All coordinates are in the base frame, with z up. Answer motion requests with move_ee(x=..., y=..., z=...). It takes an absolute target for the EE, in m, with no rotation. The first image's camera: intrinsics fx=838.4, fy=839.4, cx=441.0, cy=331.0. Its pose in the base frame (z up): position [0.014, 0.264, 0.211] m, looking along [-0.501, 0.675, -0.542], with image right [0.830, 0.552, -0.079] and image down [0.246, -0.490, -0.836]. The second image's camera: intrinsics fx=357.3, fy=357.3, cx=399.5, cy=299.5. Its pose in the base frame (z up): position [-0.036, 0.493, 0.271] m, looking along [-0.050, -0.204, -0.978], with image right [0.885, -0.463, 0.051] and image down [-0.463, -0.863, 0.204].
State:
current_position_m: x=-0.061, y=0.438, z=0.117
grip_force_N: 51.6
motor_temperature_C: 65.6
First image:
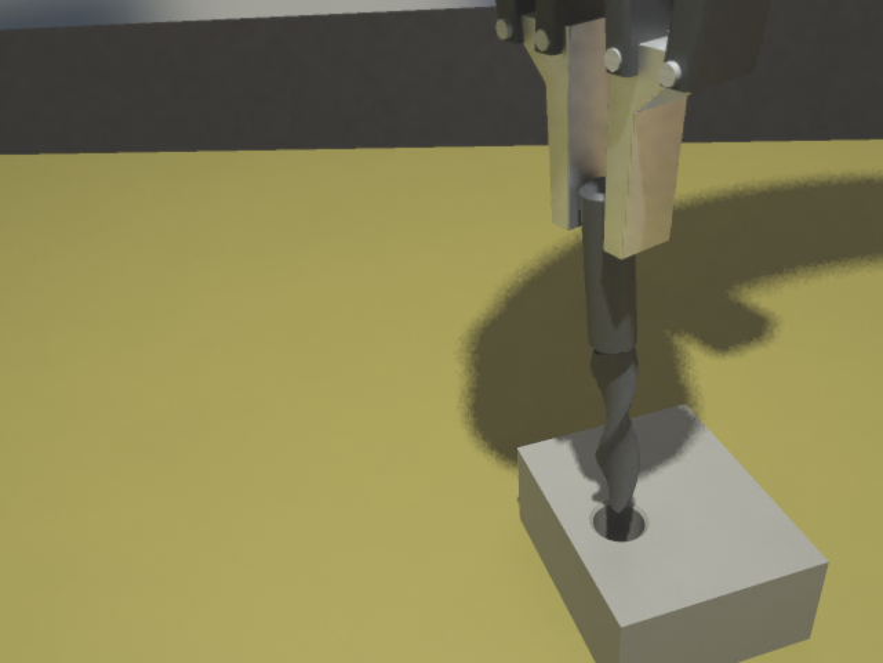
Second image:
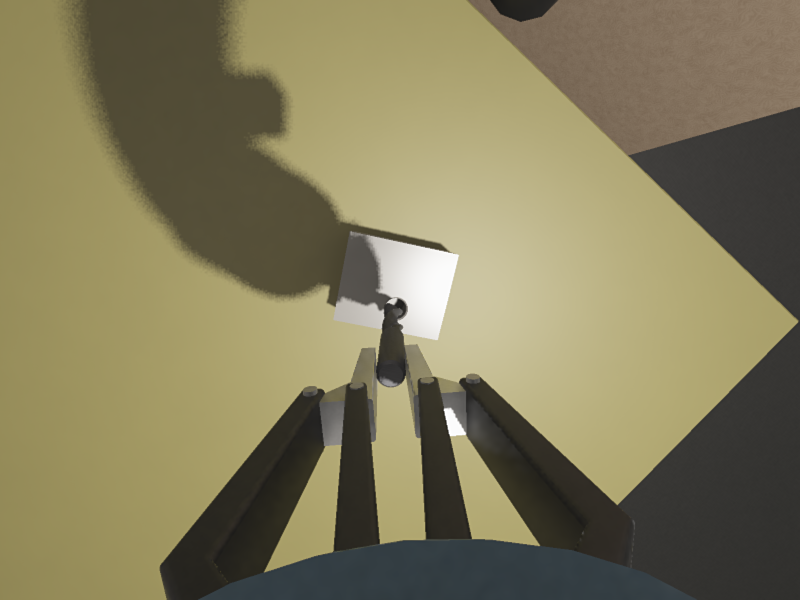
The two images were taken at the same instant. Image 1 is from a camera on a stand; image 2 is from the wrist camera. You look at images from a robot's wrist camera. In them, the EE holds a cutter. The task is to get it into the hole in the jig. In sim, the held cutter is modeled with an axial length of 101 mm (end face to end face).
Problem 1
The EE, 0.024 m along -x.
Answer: move_ee(x=-0.085, y=0.438, z=0.117)
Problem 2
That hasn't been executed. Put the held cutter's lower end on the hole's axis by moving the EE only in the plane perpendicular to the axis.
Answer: move_ee(x=-0.060, y=0.436, z=0.117)
